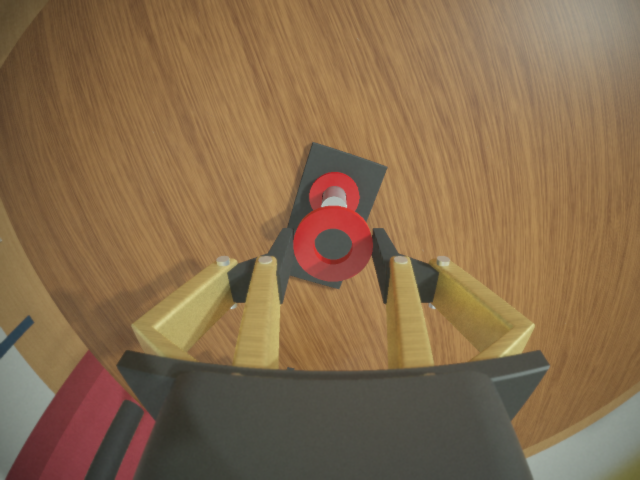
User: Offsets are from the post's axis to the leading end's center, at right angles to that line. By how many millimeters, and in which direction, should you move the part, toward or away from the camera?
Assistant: 1.5 mm away from the camera

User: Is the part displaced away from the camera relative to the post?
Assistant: No
